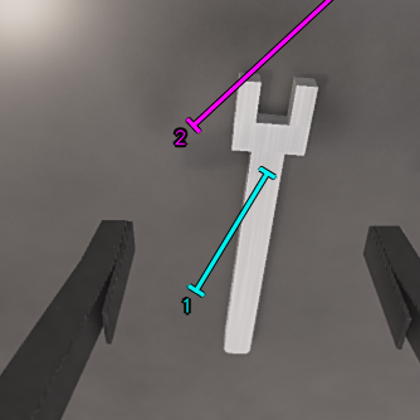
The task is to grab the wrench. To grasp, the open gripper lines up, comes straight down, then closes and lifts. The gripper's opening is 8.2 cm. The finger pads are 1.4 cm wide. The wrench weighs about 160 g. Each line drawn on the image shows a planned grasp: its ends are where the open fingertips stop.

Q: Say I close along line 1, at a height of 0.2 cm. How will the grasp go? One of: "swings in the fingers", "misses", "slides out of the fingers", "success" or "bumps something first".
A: bumps something first
